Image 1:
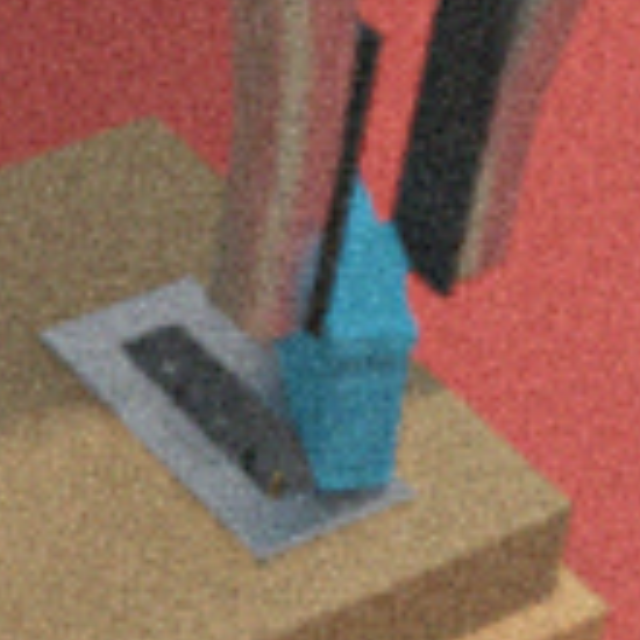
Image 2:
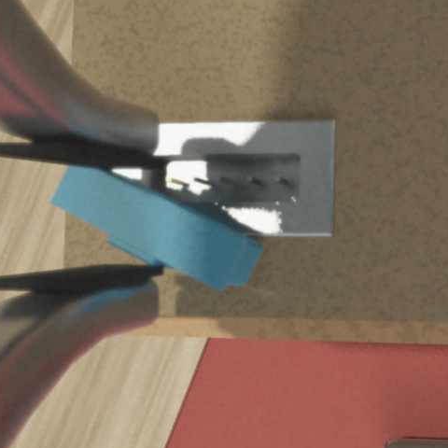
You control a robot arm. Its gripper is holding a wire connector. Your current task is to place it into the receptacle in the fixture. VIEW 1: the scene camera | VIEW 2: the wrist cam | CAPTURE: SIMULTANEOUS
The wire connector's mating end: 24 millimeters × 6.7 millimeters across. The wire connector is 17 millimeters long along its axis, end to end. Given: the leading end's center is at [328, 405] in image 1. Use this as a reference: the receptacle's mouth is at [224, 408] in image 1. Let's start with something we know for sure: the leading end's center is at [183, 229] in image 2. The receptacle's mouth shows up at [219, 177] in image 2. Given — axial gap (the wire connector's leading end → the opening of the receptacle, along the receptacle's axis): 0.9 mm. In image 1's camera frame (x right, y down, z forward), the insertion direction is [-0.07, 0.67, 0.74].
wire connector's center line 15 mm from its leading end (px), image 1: [343, 265]
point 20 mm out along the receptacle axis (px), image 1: [248, 228]
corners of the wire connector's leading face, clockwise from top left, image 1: [266, 326], [338, 322], [394, 487], [318, 492]
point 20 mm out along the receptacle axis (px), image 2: [169, 158]
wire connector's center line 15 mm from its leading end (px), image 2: [150, 222]
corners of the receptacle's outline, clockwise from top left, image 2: [141, 154], [300, 152], [299, 202], [140, 201]
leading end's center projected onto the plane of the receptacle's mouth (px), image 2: [185, 230]
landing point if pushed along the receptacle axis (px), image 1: [327, 412]
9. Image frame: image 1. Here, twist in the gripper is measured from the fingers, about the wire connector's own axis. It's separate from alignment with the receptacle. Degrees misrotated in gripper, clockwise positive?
+26°
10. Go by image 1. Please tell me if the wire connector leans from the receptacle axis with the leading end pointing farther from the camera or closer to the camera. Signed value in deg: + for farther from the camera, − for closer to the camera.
-3
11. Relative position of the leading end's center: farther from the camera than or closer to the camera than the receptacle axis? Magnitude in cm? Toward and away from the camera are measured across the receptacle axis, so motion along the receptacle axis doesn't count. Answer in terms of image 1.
farther, 0.14 cm
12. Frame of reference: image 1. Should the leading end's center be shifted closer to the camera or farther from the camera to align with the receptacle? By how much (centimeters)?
closer, 0.14 cm
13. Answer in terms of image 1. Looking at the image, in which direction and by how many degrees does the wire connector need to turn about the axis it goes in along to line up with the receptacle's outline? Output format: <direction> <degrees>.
counterclockwise 26
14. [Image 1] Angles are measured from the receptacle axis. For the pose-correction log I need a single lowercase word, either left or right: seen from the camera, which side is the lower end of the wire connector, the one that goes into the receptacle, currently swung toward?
right
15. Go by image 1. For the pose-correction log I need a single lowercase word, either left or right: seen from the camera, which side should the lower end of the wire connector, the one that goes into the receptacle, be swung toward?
left
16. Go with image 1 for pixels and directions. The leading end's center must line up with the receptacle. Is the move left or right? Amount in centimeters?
left, 0.91 cm
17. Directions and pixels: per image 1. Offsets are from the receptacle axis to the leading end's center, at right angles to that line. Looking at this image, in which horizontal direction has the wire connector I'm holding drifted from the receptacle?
To the right.
